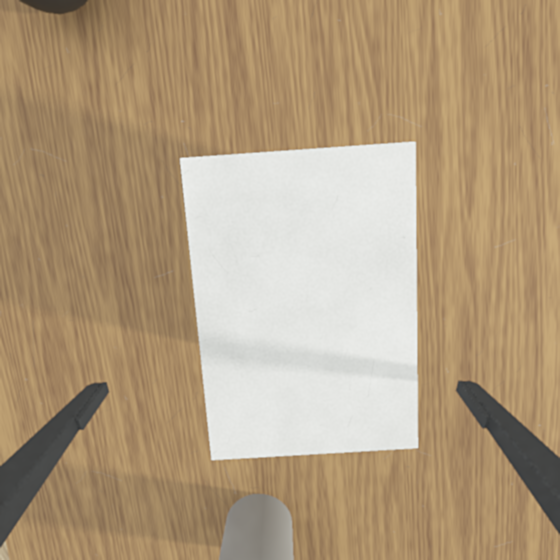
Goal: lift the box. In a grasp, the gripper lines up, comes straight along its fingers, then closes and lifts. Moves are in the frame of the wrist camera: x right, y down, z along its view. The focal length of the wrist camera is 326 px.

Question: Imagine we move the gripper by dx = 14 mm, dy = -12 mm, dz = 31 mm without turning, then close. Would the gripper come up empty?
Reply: No
